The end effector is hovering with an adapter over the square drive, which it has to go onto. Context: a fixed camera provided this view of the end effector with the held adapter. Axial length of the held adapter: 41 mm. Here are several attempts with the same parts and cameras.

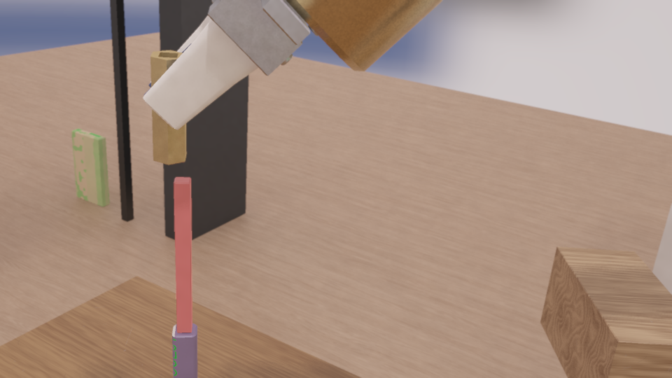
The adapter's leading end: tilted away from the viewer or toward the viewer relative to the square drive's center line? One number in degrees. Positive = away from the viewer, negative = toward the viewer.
3
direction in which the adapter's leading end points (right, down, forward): [-0.09, 0.90, 0.43]

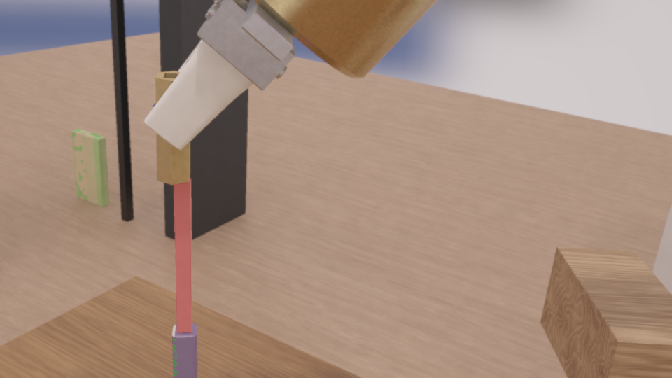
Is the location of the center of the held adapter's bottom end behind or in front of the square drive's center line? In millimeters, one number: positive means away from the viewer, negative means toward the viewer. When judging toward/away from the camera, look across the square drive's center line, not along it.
-2.7
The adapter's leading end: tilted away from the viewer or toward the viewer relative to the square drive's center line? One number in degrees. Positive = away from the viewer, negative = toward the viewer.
2
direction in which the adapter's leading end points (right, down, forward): [-0.09, 0.91, 0.41]

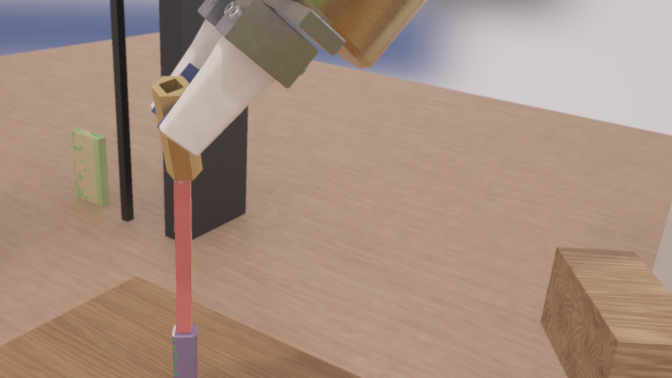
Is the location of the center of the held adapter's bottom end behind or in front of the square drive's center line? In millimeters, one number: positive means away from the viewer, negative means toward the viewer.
-0.7
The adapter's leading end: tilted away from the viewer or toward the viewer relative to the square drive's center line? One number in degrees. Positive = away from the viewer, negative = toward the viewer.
21
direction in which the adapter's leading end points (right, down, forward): [-0.03, 0.72, 0.70]

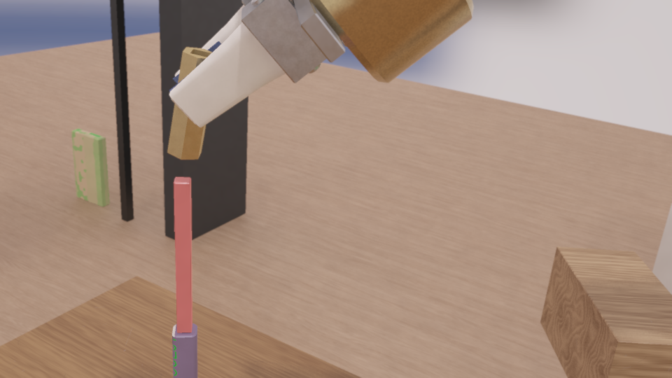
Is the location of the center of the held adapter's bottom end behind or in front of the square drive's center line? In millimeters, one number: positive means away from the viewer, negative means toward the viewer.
2.0
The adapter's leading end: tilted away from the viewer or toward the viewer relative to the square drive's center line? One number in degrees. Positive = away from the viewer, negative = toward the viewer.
4
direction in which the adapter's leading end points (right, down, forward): [-0.24, 0.88, 0.41]
